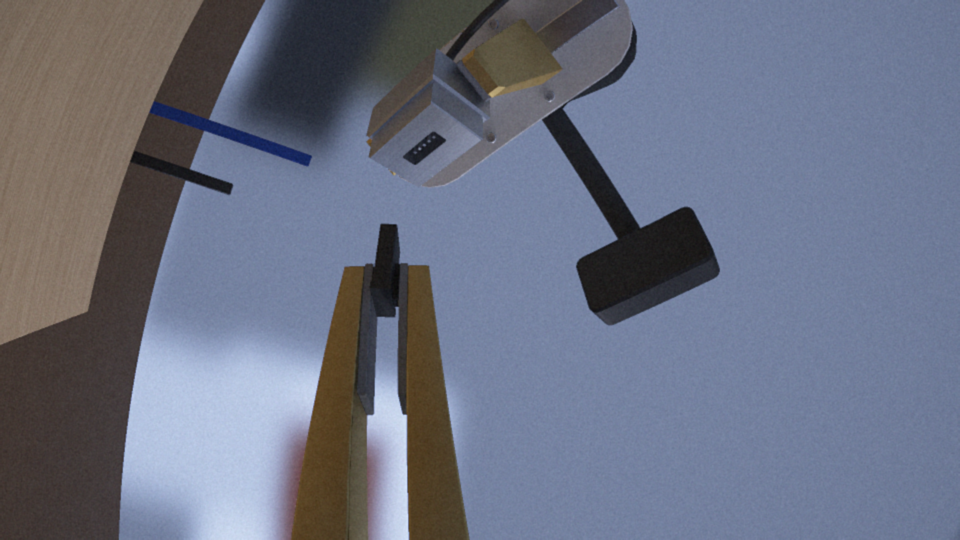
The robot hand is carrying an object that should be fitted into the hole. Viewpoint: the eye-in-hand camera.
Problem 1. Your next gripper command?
Roll the object 41.0° clockwise, as seen from its tail end. Shift the object 6.1 mm right and 12.9 mm toward the camera. Then push it straight in.

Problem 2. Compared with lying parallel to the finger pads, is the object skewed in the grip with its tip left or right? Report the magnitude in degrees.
Right, 3.5°

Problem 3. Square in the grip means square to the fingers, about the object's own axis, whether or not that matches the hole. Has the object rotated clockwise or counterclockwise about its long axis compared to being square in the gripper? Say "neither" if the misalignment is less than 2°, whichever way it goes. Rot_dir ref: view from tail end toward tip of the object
neither

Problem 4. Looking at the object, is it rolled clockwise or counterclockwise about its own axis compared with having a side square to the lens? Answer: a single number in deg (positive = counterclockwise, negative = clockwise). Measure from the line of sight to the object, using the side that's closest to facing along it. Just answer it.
8.6

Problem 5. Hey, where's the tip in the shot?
(390, 238)

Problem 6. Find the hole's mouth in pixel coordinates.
(423, 148)

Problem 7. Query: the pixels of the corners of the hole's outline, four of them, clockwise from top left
(401, 157), (433, 130), (447, 140), (415, 165)

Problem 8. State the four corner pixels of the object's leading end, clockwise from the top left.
(380, 222), (397, 223), (400, 252), (384, 251)

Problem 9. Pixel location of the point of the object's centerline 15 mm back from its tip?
(384, 286)

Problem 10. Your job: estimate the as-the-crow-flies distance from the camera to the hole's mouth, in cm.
13.5 cm

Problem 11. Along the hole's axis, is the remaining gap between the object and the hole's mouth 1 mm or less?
No

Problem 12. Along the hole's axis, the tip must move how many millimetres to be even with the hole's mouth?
22.1 mm

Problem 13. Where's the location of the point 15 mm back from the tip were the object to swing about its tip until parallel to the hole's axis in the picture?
(384, 286)

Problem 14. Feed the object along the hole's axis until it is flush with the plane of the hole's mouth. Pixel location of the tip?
(398, 178)

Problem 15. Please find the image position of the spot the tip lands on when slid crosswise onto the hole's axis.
(417, 209)
